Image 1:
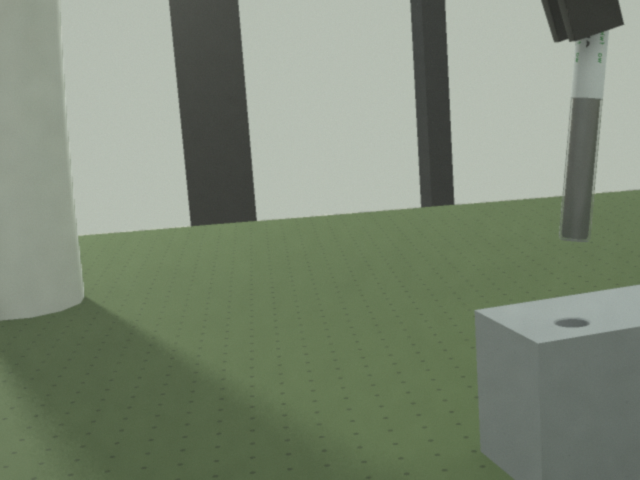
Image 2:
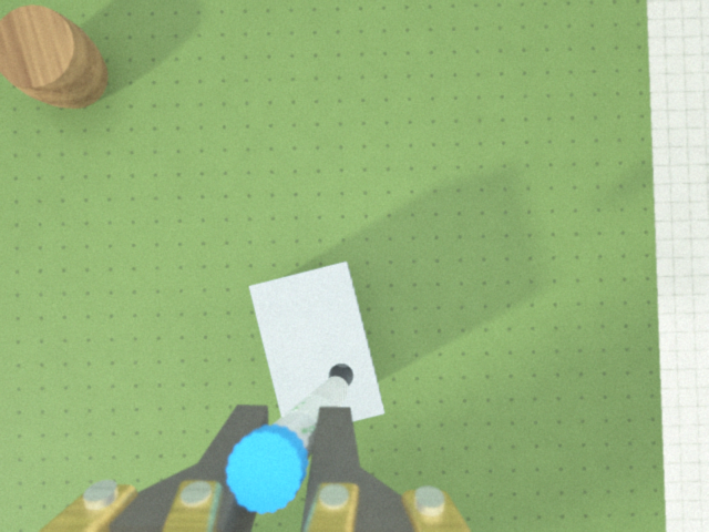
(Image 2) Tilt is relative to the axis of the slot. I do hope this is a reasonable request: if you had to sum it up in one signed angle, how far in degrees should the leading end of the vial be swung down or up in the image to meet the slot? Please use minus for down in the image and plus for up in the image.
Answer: +8°

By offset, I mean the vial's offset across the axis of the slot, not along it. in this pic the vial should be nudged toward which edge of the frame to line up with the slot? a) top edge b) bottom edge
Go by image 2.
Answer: b

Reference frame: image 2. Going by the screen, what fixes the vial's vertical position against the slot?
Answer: Bring it lower

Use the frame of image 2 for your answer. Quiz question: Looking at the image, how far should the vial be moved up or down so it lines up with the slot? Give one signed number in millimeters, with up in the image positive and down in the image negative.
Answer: -1.7 mm

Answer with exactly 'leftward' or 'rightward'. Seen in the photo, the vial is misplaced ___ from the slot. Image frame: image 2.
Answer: leftward

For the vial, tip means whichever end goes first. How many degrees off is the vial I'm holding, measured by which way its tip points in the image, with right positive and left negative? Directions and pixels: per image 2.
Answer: 5°

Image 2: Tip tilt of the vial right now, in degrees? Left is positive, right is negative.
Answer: -5°
